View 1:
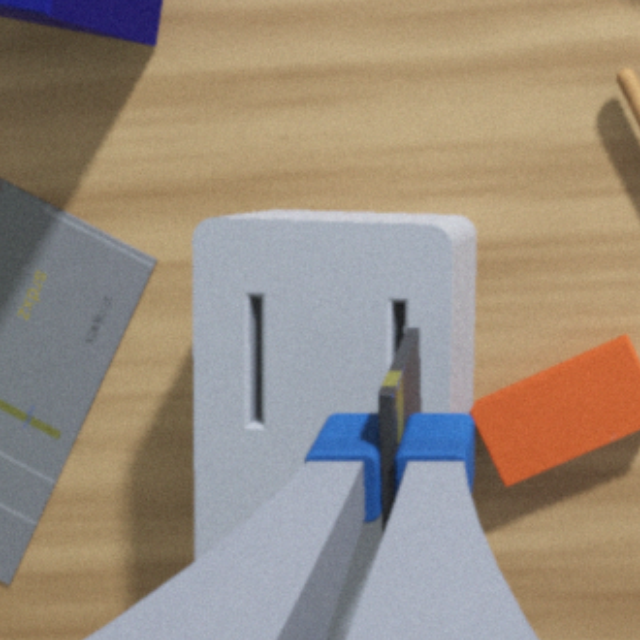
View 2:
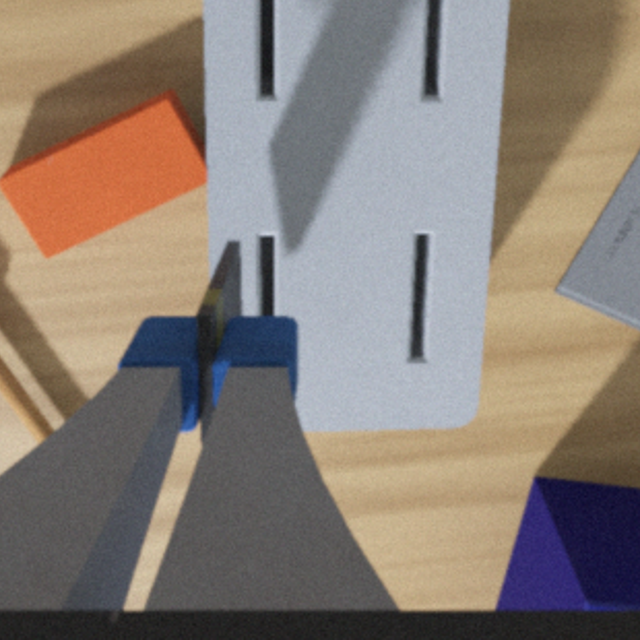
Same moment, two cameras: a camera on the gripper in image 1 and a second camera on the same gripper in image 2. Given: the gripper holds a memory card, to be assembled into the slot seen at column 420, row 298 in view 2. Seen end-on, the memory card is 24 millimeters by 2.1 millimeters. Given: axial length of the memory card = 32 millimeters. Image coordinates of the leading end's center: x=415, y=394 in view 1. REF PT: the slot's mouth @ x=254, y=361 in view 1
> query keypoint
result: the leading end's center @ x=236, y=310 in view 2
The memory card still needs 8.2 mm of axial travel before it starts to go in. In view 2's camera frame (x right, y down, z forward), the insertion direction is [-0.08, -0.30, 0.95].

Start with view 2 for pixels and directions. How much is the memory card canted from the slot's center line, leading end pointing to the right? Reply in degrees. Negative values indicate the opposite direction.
4

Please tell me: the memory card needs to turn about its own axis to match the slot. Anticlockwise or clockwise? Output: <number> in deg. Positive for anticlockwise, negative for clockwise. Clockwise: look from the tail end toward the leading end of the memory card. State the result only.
-1

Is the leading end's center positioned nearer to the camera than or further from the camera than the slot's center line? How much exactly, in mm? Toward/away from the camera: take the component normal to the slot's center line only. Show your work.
View 2: leading end at x=236, y=310, slot at x=420, y=298
View 1: leading end at x=415, y=394, slot at x=254, y=361
Let g be the gap along the axis, d the offset away from view 2's camera, and s the offset to the right in view 2
s ≈ -31.4 mm
In view 2 it looks -7.6 mm out along the axis: 0.48 g + 0.86 d + 0.17 s = -7.6
In view 1 it looks -20.5 mm out along the axis: 0.42 g - 0.35 d + 0.84 s = -20.5
Solving: g = 8.1 mm, d = -7.1 mm
Answer: Nearer, 7.1 mm

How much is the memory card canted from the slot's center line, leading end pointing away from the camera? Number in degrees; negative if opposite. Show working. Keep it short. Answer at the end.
If it were straight, the memory card would be seen about 28° from end-on
It's seen about 22° from end-on
Its tail end leans 28 - 22 = 6° nearer to the camera, so its leading end points further from the camera
Answer: 6
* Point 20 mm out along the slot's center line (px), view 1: x=207, y=387
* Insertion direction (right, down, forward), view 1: [0.08, -0.09, 0.99]
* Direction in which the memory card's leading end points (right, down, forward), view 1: [0.00, -0.20, 0.98]
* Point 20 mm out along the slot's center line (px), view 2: x=440, y=357
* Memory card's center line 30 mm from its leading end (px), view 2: x=209, y=393
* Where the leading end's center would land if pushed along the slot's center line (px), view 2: x=237, y=287
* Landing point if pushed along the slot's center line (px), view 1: x=424, y=382

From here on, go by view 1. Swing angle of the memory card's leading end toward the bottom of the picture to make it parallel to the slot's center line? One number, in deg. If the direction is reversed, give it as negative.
6

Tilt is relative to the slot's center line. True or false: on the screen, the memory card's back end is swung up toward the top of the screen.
False
